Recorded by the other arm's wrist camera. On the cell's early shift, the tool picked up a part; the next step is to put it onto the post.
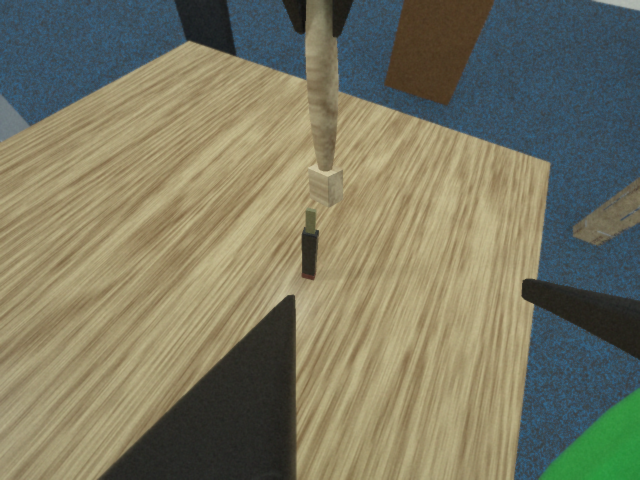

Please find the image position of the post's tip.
[311, 209]
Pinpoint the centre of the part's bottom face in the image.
[326, 199]
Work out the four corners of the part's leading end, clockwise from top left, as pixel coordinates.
[309, 198], [324, 190], [343, 199], [328, 208]
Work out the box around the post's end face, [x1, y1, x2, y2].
[305, 207, 316, 212]
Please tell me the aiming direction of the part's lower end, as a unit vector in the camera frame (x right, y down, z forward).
[0.04, 0.77, 0.63]
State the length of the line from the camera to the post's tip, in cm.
16.3 cm
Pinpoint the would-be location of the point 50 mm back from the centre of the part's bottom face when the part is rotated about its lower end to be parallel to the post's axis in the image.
[334, 115]
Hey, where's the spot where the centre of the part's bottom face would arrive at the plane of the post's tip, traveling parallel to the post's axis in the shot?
[325, 208]
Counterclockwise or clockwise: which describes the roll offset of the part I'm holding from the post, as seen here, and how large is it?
Clockwise, 32°.
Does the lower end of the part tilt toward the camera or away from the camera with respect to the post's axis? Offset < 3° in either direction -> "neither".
toward
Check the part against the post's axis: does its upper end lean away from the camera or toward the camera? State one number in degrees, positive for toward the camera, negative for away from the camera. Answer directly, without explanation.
-17
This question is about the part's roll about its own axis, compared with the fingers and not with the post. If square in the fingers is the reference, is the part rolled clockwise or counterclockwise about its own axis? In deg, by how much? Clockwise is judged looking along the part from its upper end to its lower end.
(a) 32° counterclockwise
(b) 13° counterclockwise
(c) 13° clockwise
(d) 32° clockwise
d
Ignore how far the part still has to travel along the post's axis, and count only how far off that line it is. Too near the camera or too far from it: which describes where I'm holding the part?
Too far from it.
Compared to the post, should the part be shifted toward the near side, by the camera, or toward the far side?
Toward the near side, 1 mm.
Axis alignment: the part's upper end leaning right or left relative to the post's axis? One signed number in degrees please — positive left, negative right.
6
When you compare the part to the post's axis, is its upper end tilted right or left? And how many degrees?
left, 6°
